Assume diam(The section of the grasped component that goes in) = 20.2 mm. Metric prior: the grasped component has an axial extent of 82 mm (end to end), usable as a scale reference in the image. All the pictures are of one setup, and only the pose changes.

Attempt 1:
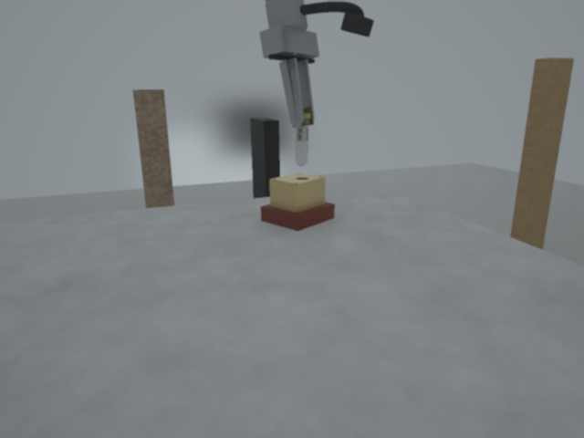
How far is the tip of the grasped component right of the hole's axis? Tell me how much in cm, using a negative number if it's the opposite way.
-0.17

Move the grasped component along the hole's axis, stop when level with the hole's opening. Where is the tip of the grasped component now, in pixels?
(301, 178)

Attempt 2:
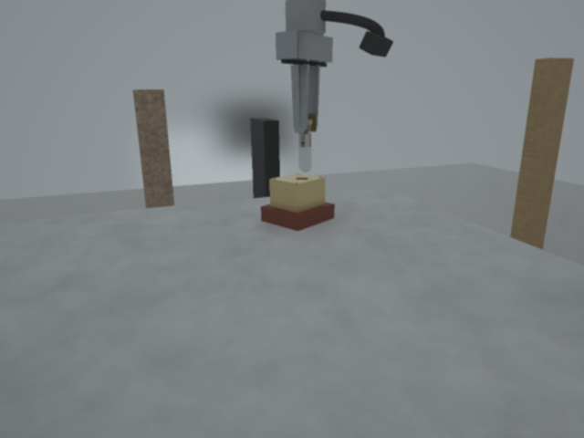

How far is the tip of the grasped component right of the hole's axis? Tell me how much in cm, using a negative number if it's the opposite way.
0.52

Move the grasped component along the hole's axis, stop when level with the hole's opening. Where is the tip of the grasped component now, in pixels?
(305, 179)

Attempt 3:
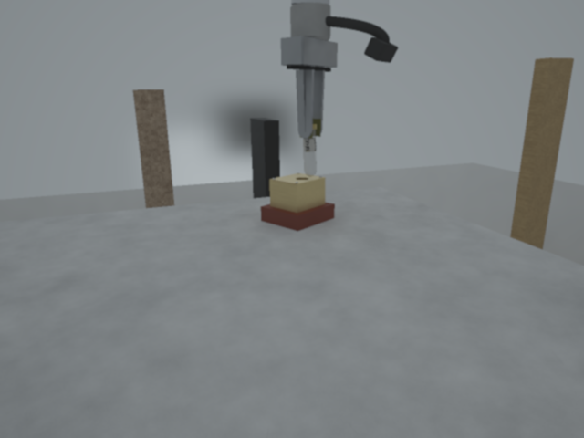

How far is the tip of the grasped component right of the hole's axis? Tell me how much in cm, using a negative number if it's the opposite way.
1.34

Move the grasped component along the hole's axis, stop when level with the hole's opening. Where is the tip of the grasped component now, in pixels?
(310, 178)

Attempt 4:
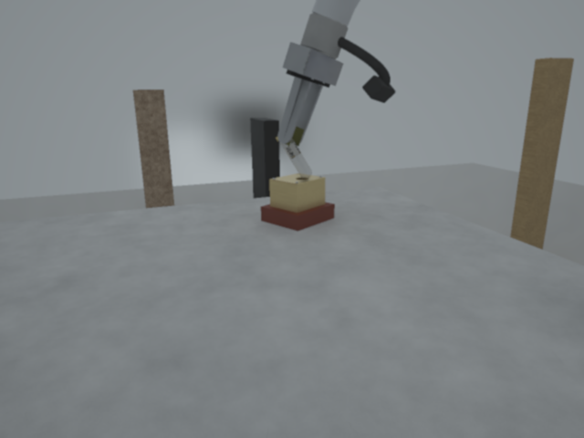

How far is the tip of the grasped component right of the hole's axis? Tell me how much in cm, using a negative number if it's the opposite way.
1.08

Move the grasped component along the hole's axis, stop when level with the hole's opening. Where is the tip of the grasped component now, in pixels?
(308, 178)

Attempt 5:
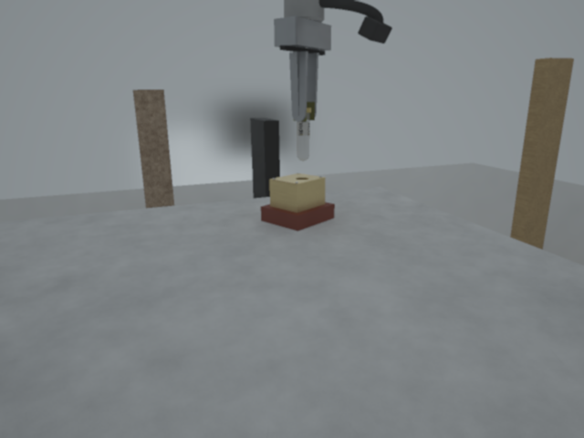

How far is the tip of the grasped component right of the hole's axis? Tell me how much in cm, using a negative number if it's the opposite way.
0.15

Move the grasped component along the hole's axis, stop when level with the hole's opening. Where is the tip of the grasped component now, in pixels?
(303, 178)
